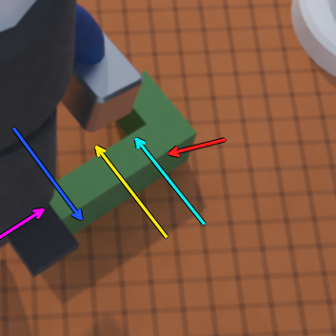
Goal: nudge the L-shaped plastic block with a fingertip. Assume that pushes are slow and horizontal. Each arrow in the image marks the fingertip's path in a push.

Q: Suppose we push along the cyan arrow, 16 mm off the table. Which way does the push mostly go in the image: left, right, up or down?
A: up

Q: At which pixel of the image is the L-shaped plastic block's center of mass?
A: (119, 163)

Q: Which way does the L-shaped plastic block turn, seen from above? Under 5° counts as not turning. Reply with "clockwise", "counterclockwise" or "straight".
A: counterclockwise
